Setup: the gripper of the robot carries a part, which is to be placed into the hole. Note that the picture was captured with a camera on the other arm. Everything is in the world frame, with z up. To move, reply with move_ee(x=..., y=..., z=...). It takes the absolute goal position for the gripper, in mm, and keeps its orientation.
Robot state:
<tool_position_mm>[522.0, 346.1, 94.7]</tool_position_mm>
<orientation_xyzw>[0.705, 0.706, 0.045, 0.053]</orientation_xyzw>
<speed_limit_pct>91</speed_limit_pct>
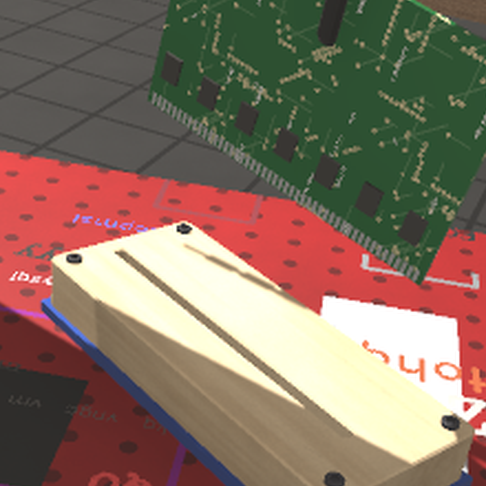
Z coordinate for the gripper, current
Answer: 94.7
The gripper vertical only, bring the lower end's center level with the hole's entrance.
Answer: move_ee(x=522.0, y=346.1, z=63.2)
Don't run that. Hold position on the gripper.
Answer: move_ee(x=522.0, y=346.1, z=94.7)
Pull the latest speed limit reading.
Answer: 91%
